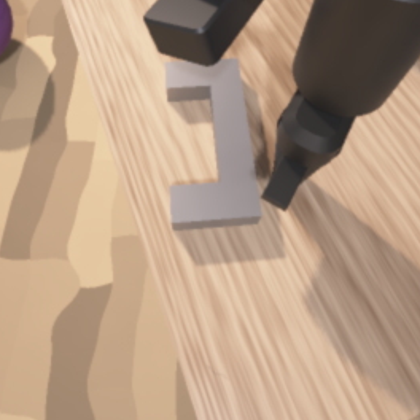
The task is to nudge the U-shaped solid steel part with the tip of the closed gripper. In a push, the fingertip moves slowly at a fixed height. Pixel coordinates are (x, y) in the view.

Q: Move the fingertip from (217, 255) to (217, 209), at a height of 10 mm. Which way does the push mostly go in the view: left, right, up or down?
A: up

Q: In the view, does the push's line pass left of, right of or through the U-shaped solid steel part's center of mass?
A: Through it

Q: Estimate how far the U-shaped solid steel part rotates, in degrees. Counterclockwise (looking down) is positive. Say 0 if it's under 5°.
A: 0
